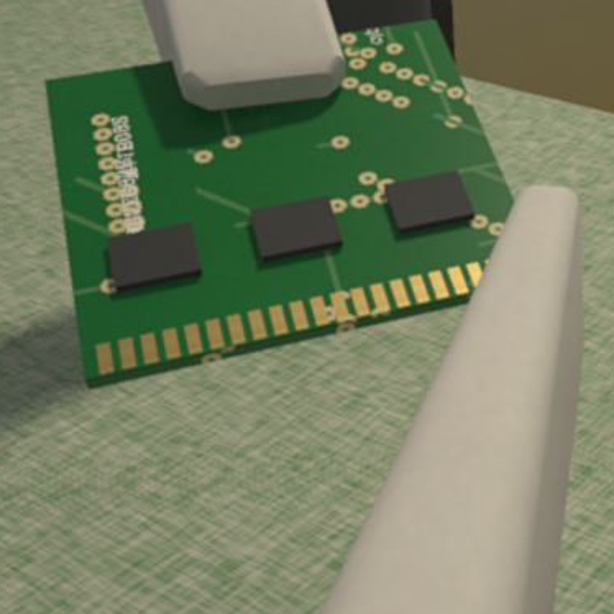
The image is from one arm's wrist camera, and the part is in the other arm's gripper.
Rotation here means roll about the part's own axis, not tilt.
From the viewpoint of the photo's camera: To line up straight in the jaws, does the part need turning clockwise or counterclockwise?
clockwise
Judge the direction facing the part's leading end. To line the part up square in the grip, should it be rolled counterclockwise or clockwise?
clockwise
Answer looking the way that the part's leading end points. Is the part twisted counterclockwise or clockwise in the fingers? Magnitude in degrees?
5° clockwise
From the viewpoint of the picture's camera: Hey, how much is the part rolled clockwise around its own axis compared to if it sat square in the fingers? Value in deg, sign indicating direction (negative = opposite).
-5
